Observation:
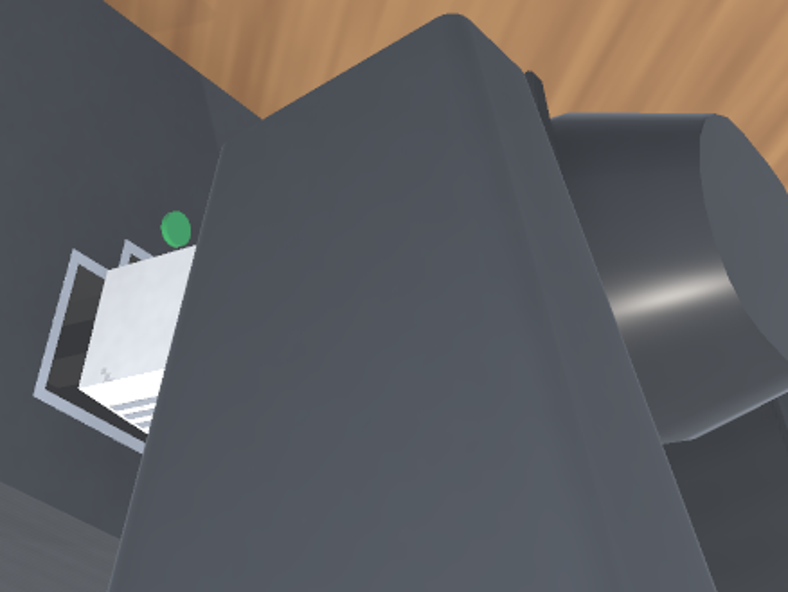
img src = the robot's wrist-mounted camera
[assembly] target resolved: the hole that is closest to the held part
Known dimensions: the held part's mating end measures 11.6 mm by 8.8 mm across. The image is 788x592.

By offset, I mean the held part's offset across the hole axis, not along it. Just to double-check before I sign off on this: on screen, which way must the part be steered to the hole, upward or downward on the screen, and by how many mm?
Upward, 0.6 mm
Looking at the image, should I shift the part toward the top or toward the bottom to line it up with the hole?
Shift it toward the top of the image.
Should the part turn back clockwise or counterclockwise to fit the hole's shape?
counterclockwise
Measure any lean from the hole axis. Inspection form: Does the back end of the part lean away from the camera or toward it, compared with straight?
The back end leans 5° away from the camera.
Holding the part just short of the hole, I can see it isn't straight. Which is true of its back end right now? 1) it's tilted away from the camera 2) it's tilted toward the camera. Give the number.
1
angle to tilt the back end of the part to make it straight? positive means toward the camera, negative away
+5°
